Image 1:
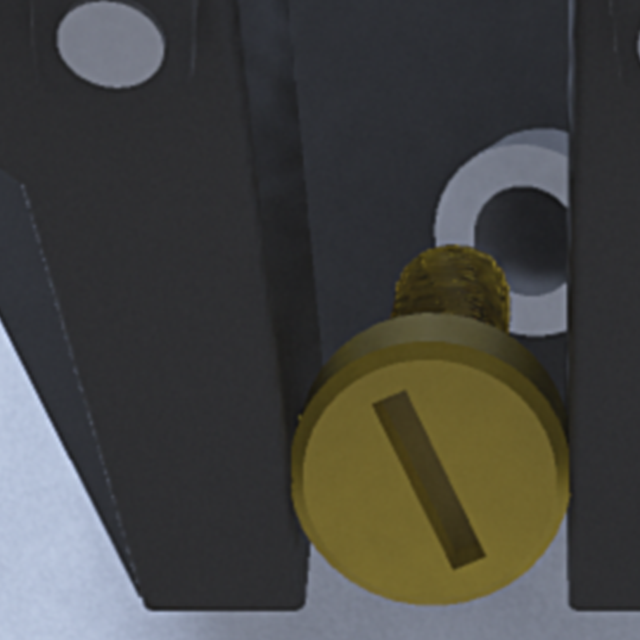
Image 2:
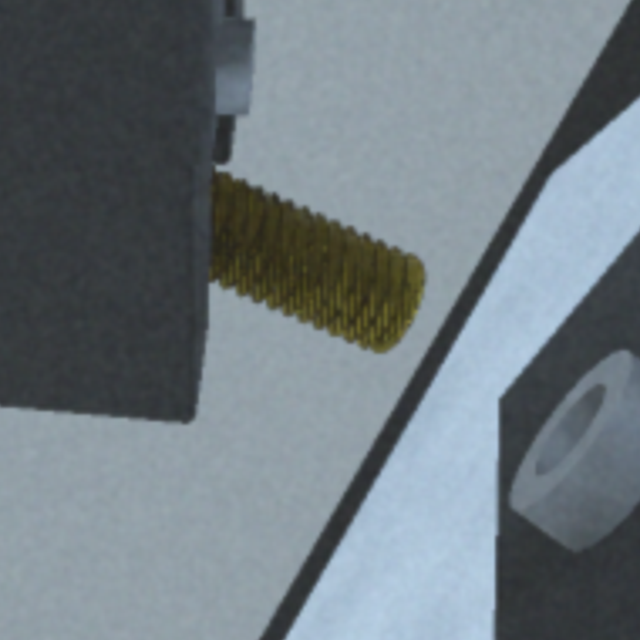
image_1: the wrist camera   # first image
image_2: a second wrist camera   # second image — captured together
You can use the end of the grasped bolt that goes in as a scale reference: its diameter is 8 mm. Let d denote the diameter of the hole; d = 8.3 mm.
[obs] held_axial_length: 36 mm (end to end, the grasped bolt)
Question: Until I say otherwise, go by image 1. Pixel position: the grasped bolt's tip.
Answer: [453, 299]
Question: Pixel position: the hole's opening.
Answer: [526, 241]
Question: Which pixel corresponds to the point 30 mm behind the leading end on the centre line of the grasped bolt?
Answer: [434, 445]
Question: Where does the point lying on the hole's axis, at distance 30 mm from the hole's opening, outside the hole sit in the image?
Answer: [372, 362]
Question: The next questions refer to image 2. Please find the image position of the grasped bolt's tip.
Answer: [399, 306]
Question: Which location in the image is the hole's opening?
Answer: [570, 429]
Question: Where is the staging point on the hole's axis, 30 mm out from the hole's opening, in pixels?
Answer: [238, 190]
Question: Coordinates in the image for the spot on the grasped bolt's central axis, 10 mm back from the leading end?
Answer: [279, 254]
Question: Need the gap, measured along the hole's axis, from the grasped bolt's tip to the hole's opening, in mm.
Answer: 15.5 mm
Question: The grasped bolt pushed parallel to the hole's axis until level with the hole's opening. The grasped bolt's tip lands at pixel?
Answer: [569, 429]
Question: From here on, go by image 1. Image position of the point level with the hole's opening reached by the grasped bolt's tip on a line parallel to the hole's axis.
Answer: [526, 241]
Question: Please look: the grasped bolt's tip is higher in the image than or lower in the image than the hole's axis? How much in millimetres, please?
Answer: 0.0 mm
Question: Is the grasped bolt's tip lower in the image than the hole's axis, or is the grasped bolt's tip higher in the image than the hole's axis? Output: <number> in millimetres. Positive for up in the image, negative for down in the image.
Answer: 0.0
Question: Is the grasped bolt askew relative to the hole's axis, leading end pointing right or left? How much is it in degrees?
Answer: left, 18°
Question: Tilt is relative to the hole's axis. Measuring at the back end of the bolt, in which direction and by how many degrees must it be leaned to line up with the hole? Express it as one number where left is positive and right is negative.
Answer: +18°
